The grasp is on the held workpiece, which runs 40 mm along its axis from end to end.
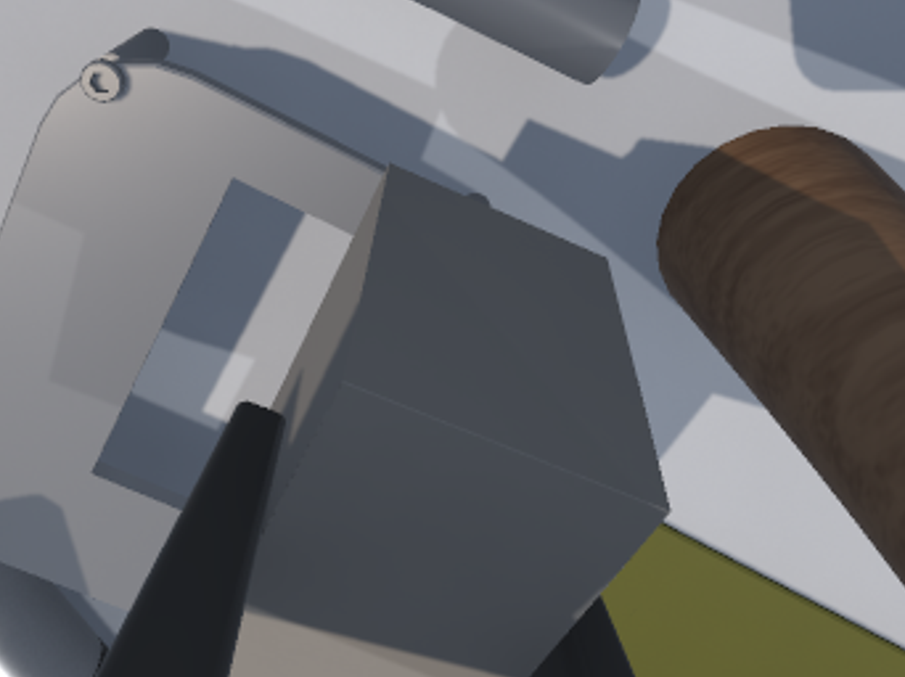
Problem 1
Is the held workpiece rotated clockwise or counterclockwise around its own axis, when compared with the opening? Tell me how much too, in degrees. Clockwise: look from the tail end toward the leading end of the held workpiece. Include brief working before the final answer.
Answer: Across its leading end, its midline runs from (306, 332) to (504, 412)
Matched to the opening, that would run from (309, 327) to (500, 416)
So it's rolled about 4° counterclockwise
=> Counterclockwise, 4°
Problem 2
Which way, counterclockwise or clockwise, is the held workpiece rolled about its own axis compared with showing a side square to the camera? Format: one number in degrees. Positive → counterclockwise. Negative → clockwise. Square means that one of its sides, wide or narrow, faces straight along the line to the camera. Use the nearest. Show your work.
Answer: Across its leading end, its midline runs from (306, 332) to (504, 412)
Square to the camera, that would run from (299, 360) to (515, 385)
So it's rolled about 19° clockwise
=> -19
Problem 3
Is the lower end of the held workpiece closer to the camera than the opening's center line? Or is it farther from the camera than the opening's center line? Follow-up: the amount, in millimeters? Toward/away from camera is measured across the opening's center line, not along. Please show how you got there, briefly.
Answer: Leading end at (407, 373), opening at (251, 379)
Gap along the axis ≈ 9.5 mm
Pushed straight in, it lands at (408, 336)
Its miss has a component of 69.0 px closer to the camera
Scale that way ≈ 6.04 px/mm
Offset = 69.0 / 6.04 = 11.4 mm
=> Closer, 11.4 mm
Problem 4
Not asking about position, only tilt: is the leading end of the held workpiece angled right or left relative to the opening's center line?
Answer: Right
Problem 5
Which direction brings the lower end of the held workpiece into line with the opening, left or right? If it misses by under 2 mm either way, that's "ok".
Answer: Left
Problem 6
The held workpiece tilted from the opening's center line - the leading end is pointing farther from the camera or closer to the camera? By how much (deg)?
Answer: Closer, 6°
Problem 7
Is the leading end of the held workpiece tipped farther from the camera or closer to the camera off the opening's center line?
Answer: Closer
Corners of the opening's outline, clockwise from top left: (232, 177), (430, 273), (266, 545), (90, 473)
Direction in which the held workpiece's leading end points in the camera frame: [0.07, -0.48, 0.88]
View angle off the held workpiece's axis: 38°
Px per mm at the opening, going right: 7.0
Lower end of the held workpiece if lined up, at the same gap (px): (238, 418)
